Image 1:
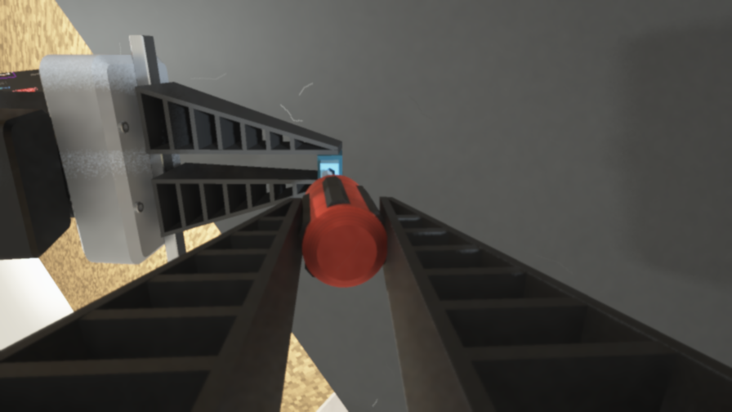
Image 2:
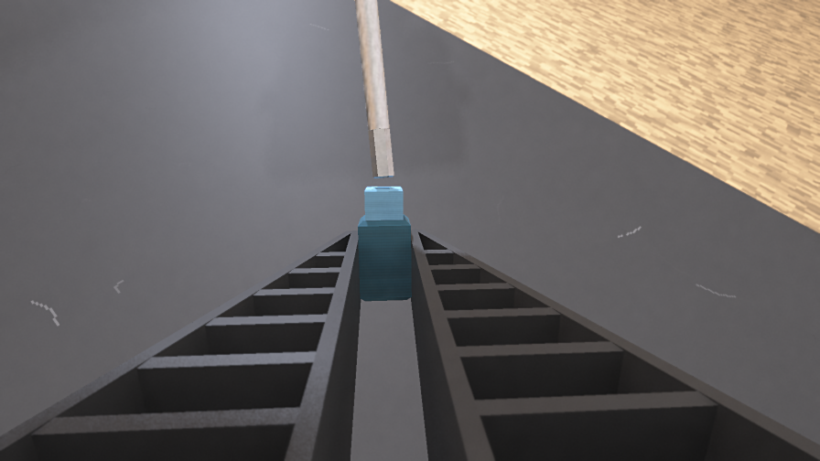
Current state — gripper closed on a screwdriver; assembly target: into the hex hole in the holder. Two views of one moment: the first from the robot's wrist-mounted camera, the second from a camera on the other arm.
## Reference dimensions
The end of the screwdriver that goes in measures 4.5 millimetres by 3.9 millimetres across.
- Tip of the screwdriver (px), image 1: [326, 175]
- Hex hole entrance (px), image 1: [329, 173]
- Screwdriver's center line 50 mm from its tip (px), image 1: [335, 209]
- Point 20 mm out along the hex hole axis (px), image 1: [328, 188]
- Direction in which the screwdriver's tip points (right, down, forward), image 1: [-0.14, -0.26, 0.95]
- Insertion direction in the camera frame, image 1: [-0.06, -0.34, 0.94]
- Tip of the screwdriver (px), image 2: [383, 177]
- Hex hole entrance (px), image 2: [383, 187]
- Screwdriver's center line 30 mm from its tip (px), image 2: [369, 31]
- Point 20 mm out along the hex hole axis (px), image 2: [381, 91]
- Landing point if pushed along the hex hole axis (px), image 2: [383, 188]
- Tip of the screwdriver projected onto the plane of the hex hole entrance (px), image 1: [327, 173]
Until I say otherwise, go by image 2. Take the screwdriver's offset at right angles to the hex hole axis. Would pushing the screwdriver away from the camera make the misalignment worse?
No
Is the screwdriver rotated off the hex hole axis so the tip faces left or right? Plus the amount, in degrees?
Right, 4°
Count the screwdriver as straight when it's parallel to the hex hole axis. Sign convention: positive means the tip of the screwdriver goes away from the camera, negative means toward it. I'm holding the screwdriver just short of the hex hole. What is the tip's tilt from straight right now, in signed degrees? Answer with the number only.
-5
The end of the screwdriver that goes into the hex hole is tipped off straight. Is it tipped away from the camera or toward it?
toward
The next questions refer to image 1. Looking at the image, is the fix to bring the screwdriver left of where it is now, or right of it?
The fix is to bring it right.
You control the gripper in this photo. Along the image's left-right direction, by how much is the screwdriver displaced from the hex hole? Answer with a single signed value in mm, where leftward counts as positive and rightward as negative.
+1 mm
